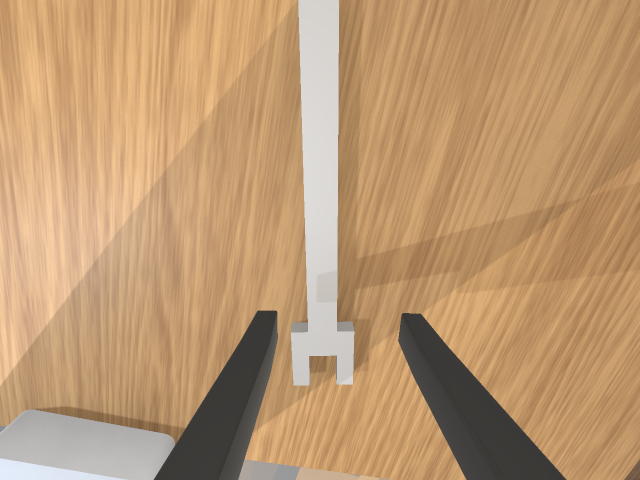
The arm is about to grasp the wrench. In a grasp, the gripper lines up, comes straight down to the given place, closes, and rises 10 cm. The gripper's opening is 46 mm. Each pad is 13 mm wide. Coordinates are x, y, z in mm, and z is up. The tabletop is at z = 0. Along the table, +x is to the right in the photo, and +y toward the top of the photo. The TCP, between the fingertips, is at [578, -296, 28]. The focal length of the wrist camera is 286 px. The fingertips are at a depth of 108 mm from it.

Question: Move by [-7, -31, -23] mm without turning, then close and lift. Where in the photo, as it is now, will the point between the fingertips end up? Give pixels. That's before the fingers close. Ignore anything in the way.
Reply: [320, 354]

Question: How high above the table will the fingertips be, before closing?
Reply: 5 mm

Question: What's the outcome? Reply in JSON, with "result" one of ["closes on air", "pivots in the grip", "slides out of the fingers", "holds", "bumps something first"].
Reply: {"result": "holds"}
